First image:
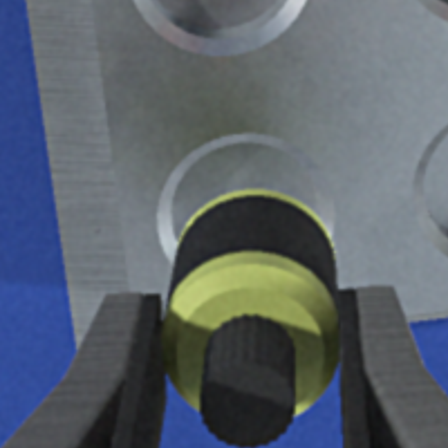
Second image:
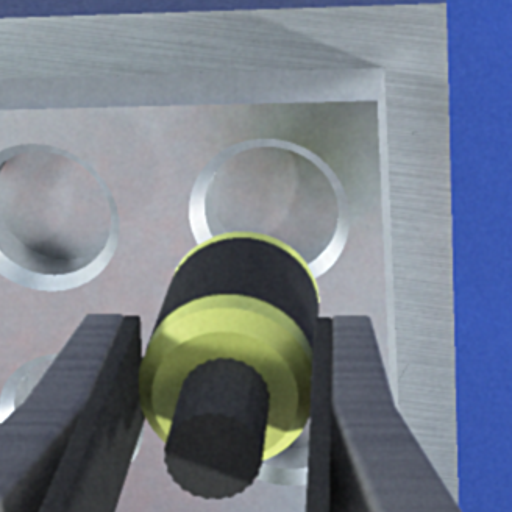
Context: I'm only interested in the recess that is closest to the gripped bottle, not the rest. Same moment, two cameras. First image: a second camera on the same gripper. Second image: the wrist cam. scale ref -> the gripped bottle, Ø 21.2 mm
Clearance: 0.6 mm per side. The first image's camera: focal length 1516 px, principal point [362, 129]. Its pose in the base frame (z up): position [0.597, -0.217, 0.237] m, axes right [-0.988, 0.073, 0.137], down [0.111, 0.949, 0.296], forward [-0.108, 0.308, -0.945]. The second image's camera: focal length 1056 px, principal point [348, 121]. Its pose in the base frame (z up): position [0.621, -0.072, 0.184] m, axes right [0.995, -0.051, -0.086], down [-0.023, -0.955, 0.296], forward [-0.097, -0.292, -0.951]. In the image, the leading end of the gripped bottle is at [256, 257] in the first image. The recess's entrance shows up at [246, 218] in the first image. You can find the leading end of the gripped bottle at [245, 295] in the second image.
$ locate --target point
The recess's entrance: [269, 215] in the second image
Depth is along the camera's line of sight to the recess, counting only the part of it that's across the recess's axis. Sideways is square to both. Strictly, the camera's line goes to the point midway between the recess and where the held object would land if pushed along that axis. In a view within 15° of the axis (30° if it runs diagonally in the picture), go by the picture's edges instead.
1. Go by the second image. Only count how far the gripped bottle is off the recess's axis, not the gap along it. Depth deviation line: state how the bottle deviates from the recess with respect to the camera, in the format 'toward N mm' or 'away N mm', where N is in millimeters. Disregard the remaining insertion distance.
away 2.7 mm
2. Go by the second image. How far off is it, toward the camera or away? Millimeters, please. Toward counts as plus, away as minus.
-2.7 mm
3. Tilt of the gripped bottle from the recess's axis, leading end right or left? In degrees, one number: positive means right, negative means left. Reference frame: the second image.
-4
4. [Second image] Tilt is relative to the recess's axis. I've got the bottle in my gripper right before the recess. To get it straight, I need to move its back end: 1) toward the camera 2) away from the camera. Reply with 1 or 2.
2
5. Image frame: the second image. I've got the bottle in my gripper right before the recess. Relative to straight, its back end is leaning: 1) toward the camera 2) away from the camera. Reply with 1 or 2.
1
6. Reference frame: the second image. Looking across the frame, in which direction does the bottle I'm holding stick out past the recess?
To the right.
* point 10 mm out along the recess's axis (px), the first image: [251, 242]
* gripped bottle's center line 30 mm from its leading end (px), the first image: [250, 363]
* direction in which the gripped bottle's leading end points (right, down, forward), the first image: [-0.04, -0.33, 0.94]
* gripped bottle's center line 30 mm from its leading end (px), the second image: [223, 407]
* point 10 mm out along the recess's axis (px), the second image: [258, 240]
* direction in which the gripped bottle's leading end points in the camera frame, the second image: [-0.01, -0.27, 0.96]
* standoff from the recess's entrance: 0.0228 m
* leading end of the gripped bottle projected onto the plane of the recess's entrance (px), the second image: [270, 232]
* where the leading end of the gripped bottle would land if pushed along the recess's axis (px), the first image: [245, 199]
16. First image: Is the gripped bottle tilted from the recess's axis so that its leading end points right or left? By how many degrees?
right, 6°
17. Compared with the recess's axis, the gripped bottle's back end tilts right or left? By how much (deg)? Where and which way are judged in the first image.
left, 6°
